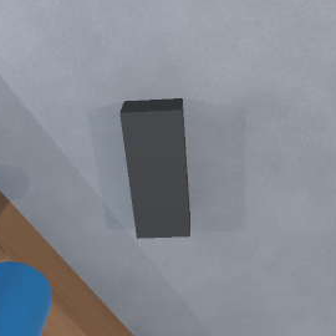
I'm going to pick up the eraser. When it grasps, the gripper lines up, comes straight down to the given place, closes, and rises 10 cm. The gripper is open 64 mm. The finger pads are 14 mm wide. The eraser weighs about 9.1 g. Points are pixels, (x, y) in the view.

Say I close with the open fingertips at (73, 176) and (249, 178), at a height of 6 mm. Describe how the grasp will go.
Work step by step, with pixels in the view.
Way in: clear.
The fingers overlap it by 5 mm from their tips.
Width at the pads: 19 mm
Once gripped, the pads press on it head-on.
Weight: about 9.1 g
Center of mass: (158, 171), 2 mm horizontally from the middle of where it's gripped
The pads can hold that.
Answer: It's held firmly, and lifts cleanly.
